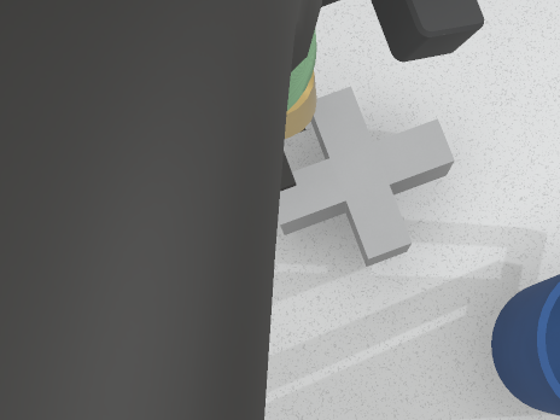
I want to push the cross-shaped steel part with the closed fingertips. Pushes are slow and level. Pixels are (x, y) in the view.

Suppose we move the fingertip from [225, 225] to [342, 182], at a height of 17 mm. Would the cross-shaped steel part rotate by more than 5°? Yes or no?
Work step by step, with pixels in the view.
In the view, it goes mostly right.
The center of mass is at [358, 178].
The push's line passes through the center of mass.
Pushing right, through the center of mass, slides it with almost no turn.
Answer: No
